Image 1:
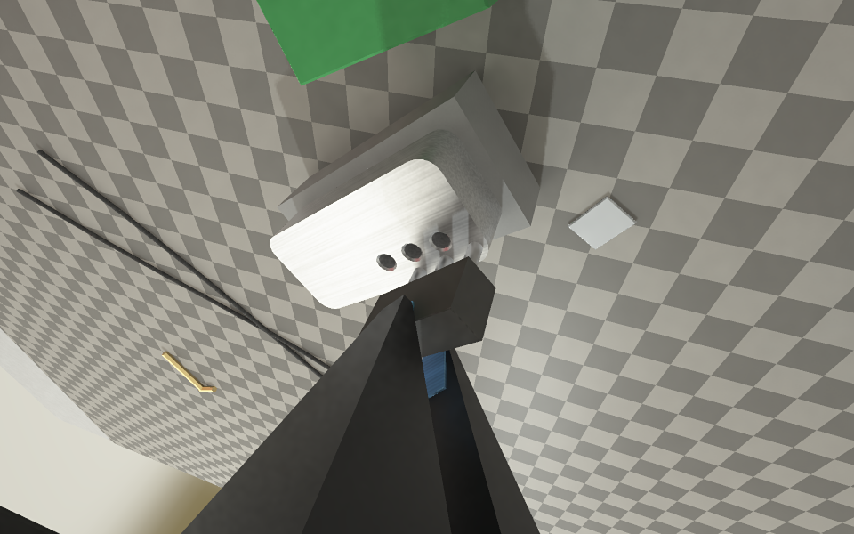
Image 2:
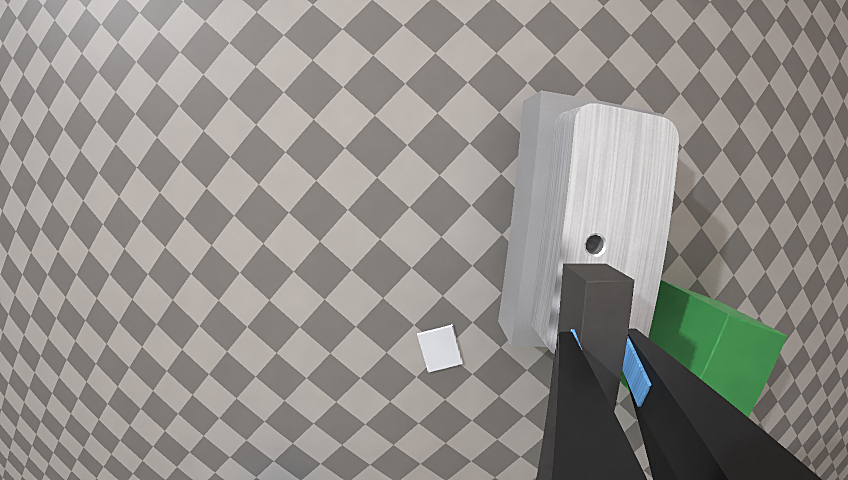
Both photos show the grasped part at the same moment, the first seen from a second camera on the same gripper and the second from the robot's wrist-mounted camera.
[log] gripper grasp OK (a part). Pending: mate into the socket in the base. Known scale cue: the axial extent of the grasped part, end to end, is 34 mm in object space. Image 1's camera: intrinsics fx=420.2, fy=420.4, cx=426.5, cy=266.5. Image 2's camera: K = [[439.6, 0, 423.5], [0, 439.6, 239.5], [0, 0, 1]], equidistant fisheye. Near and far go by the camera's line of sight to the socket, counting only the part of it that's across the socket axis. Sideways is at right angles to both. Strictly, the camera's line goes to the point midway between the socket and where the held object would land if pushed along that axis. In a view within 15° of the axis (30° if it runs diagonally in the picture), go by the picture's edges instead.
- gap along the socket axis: 0.3 mm
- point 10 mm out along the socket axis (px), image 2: (602, 290)
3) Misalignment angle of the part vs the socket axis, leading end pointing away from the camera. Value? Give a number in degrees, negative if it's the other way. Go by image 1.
-1
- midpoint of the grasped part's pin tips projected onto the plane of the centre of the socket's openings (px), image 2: (564, 309)
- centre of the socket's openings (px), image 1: (412, 252)
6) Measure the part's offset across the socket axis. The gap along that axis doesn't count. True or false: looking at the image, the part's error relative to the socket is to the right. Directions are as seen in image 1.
True
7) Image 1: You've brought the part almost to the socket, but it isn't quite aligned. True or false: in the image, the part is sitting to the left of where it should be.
False
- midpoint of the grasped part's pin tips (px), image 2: (564, 310)
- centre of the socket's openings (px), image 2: (589, 281)
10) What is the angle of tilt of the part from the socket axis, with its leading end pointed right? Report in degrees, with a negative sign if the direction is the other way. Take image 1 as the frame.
-2
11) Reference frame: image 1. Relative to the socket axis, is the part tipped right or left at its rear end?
right
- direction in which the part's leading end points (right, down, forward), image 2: [0.01, -0.16, 0.99]
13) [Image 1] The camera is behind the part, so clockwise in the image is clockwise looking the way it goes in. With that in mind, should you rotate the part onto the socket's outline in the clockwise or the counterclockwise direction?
Rotate it in the clockwise direction.
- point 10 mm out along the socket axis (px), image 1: (401, 271)
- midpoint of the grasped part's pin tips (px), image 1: (446, 260)
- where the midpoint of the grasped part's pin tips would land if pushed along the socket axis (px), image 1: (446, 260)
